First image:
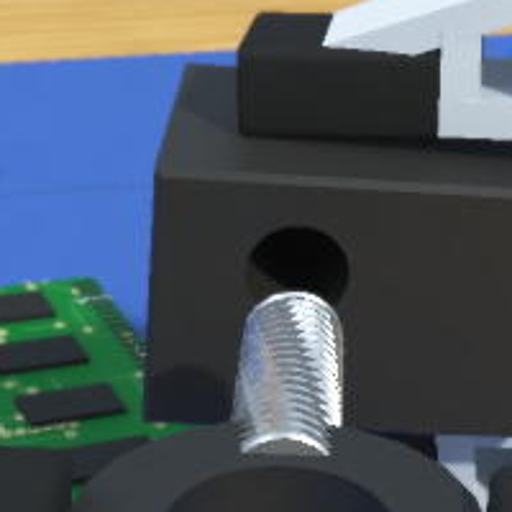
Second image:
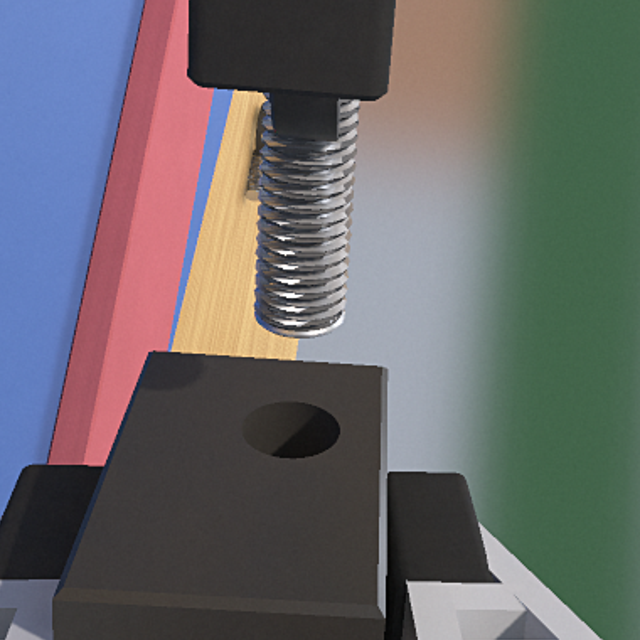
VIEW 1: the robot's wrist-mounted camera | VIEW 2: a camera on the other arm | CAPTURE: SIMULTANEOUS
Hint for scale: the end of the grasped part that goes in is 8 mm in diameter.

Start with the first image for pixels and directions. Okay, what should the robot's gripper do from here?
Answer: It's lined up and straight, so slide it straight in.
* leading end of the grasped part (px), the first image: [293, 334]
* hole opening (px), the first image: [297, 273]
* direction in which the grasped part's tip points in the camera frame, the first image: [-0.12, -0.28, 0.95]
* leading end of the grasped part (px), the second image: [299, 316]
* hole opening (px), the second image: [291, 428]
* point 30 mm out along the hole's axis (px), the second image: [310, 112]
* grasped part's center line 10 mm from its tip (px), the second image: [305, 210]
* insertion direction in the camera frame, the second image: [-0.09, 0.93, 0.35]
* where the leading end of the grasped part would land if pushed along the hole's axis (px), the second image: [292, 429]
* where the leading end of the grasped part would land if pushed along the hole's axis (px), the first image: [298, 272]
